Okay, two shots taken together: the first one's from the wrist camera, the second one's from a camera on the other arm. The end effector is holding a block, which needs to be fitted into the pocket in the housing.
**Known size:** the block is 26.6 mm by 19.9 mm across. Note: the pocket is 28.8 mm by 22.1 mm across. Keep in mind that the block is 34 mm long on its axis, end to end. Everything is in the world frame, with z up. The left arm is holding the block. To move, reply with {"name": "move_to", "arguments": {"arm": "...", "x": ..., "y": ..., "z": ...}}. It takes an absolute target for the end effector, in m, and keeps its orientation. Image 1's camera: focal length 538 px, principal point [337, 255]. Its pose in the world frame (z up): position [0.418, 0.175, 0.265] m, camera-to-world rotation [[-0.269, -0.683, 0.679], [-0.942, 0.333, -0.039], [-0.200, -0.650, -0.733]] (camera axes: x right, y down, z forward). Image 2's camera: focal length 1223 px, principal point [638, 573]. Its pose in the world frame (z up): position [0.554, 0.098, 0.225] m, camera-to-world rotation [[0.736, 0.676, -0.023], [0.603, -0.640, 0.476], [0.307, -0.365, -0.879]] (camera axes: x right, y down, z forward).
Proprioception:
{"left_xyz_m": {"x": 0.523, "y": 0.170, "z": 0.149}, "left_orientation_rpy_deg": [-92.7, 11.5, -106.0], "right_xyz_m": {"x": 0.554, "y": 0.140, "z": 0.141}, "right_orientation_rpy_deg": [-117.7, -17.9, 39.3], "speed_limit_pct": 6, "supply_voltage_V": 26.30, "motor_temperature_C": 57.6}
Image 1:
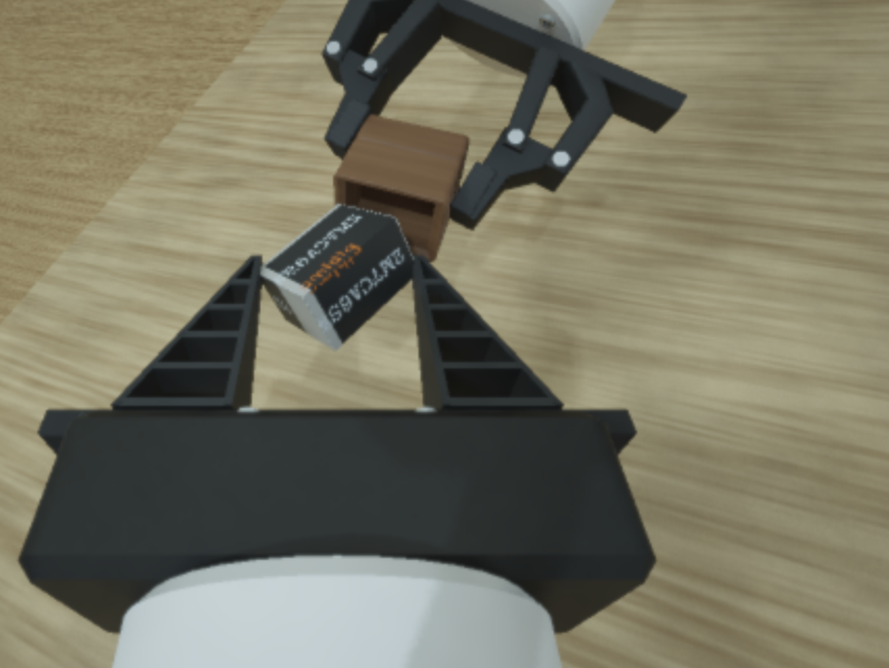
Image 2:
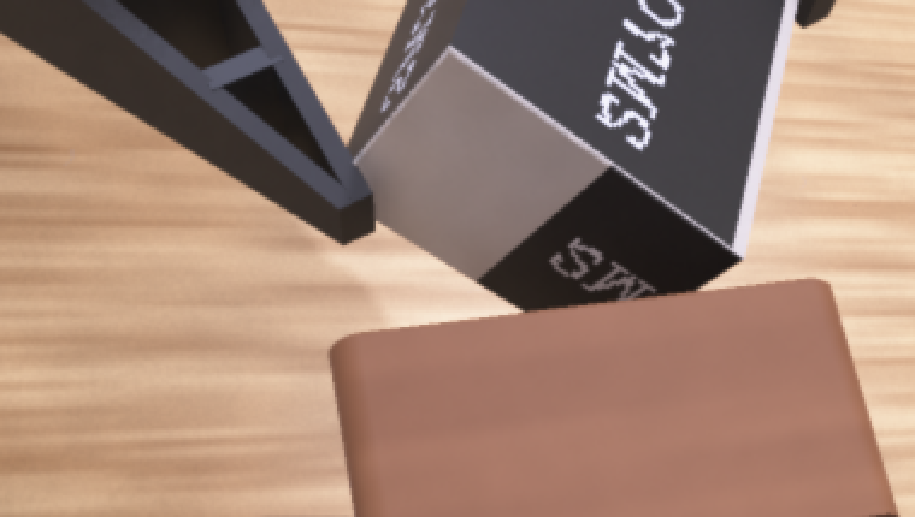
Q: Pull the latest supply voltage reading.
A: 26.30 V
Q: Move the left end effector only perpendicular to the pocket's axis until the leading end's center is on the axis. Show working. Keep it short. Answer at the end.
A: Now at {"x": 0.523, "y": 0.170, "z": 0.149}
Move by {"x": 0.001, "y": 0.002, "z": -0.005}
x: 0.523 + 0.001 = 0.524
y: 0.170 + 0.002 = 0.172
z: 0.149 - 0.005 = 0.144
So: {"name": "move_to", "arguments": {"arm": "left", "x": 0.524, "y": 0.172, "z": 0.144}}
